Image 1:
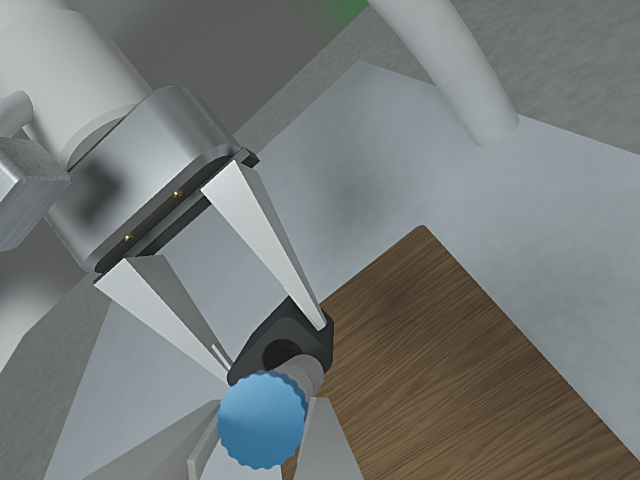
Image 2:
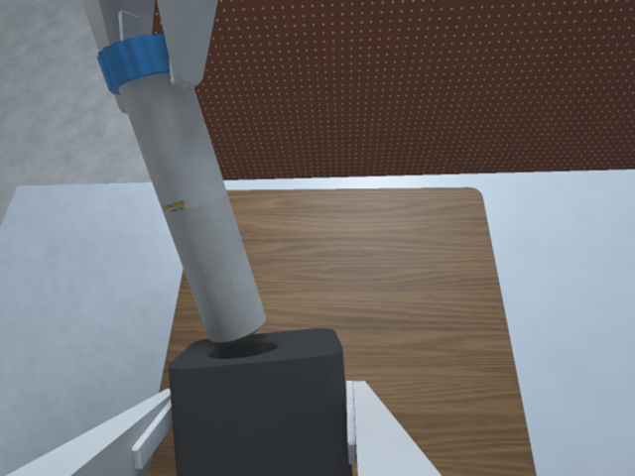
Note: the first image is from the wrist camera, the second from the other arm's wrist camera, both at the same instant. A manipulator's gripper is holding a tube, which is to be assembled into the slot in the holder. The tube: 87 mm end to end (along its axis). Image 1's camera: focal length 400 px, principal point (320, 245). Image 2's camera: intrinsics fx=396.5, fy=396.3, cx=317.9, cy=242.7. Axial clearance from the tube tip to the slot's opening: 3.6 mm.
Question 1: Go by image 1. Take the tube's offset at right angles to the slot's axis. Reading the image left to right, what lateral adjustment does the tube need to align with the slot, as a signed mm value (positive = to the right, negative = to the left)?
-11.6 mm

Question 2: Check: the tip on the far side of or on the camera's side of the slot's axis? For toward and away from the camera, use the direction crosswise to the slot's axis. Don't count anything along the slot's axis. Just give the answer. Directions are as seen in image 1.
Far side

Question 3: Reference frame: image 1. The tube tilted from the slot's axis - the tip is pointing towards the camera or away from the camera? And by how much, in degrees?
16° away

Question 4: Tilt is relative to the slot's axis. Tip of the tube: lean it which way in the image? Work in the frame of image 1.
Left

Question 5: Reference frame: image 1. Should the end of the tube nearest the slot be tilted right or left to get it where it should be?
left
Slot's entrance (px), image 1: (283, 360)
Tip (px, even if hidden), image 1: (303, 375)
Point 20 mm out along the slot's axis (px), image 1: (276, 378)
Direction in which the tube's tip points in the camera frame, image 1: [0.09, 0.18, 0.98]
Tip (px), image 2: (238, 328)
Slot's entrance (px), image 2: (243, 347)
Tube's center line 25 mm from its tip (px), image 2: (214, 258)
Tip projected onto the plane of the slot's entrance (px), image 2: (239, 339)
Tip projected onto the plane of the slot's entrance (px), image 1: (304, 371)

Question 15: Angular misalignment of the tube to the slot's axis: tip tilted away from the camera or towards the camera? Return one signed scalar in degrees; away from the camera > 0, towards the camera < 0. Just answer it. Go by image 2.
12

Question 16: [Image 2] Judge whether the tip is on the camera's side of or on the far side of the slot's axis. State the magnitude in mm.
11.9 mm to the far side
